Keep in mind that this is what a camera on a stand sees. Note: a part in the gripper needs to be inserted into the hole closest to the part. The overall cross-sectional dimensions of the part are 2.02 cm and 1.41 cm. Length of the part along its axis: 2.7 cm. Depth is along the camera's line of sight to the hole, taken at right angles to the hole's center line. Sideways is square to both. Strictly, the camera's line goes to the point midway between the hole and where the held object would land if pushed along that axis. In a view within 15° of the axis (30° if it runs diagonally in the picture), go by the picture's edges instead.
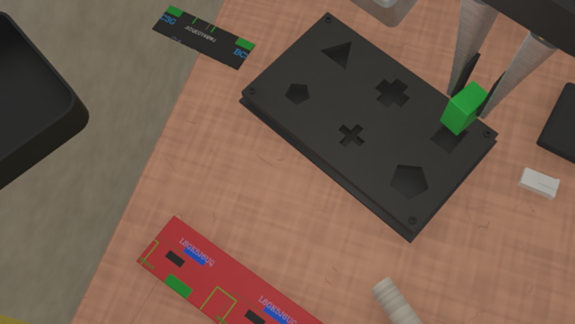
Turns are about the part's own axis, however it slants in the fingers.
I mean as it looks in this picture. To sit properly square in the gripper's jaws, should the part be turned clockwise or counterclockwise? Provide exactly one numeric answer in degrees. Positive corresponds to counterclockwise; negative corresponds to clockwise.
7

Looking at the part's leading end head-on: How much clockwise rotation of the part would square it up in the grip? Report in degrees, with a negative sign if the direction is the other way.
7

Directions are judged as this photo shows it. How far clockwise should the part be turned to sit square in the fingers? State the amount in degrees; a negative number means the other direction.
-7

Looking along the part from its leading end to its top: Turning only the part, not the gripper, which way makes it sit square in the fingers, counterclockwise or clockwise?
Clockwise

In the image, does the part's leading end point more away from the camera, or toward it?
Away
